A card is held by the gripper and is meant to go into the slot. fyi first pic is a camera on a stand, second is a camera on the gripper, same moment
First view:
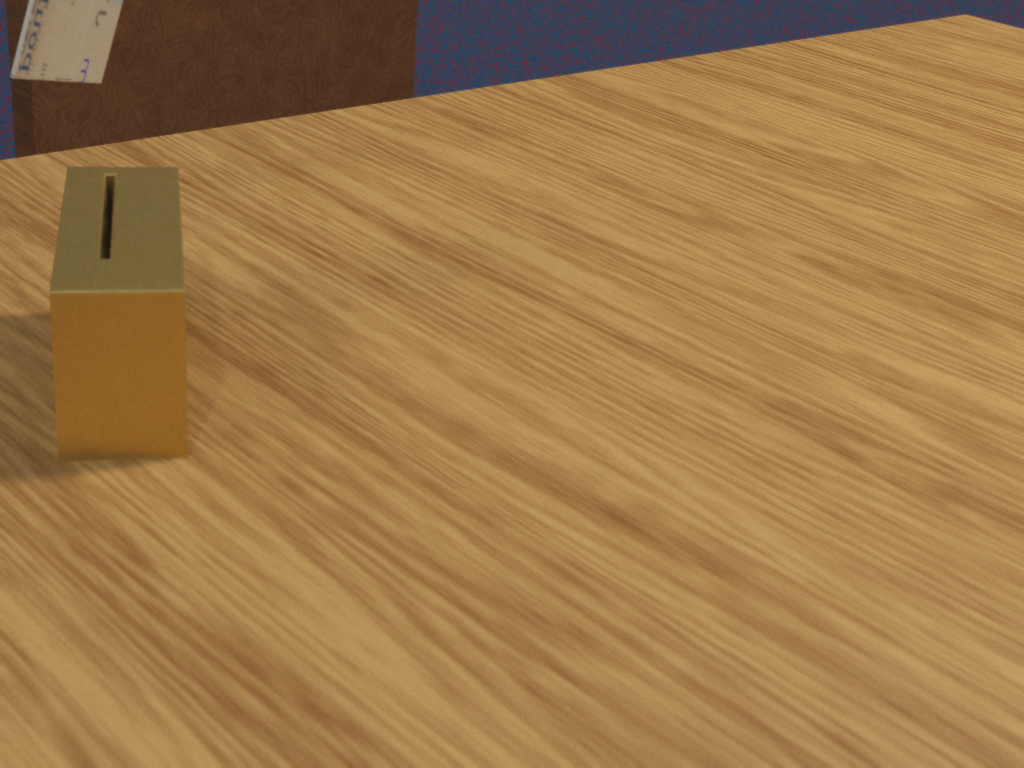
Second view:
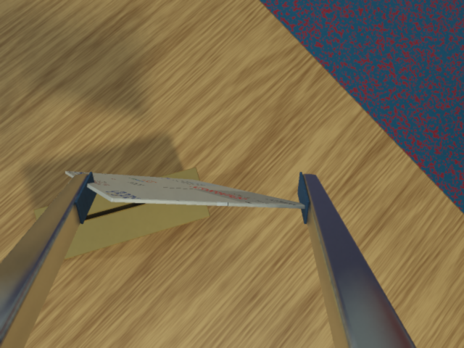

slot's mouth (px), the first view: (107, 212)
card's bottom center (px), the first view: (59, 80)
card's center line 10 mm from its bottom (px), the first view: (70, 35)
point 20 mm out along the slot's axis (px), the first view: (104, 125)
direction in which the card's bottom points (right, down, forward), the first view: [-0.30, 0.94, 0.18]
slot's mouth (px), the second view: (136, 203)
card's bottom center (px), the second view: (133, 176)
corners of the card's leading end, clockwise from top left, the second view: (69, 171), (189, 179), (189, 181), (68, 173)
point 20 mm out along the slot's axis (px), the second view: (137, 199)
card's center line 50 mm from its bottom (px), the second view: (174, 188)
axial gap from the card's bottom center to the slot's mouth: 29.6 mm
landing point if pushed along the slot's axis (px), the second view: (133, 185)
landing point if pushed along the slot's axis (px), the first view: (65, 211)

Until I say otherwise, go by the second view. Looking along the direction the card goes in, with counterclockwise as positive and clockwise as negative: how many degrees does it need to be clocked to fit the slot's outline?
18°

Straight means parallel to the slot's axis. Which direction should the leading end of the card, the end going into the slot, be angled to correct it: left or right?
right

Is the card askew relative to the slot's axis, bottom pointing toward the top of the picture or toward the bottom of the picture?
up

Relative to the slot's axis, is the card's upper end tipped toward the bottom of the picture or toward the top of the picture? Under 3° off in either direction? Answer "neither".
down

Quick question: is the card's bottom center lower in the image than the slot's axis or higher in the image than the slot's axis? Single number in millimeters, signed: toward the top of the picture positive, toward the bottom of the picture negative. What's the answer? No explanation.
+8.9

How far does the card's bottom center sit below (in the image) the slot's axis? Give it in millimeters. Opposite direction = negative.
-8.9

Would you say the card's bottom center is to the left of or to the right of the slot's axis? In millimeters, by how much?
left, 1.9 mm

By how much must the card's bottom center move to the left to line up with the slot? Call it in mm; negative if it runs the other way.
-1.9
